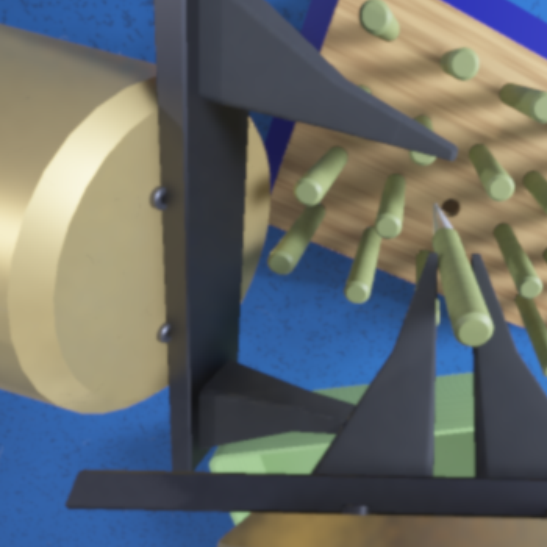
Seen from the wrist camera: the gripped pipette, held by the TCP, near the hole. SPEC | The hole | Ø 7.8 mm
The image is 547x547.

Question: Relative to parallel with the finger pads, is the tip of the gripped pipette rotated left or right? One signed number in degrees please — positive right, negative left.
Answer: -6

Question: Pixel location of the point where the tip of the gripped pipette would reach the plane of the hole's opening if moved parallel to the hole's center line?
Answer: [433, 193]

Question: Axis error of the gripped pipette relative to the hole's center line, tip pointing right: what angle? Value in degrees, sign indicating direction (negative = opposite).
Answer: -3

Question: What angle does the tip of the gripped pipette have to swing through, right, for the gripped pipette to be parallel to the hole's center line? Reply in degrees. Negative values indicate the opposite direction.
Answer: +3

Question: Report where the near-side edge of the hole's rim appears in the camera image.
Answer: [449, 198]

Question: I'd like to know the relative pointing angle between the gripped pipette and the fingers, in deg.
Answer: 36

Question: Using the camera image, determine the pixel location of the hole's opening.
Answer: [450, 208]

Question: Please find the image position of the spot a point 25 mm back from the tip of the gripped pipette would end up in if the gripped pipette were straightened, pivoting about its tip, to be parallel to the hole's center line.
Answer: [437, 230]

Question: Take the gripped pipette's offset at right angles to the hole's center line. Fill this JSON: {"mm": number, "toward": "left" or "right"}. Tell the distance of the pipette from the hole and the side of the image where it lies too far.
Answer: {"mm": 5.8, "toward": "left"}

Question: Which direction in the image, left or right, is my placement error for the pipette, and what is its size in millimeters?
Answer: Left, 5.8 mm

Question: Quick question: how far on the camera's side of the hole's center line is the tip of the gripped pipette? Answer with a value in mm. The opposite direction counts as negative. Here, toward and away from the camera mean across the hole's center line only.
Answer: +7.1

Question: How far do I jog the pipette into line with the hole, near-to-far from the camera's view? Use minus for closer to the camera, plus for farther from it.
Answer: +7.1 mm

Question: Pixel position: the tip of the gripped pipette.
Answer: [434, 205]

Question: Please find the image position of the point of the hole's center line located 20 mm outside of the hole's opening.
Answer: [454, 225]

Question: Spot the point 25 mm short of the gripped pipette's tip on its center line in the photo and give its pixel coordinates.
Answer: [442, 230]

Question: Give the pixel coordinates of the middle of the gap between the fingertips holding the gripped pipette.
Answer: [454, 257]

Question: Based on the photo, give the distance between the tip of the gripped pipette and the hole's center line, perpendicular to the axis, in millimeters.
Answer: 9.2
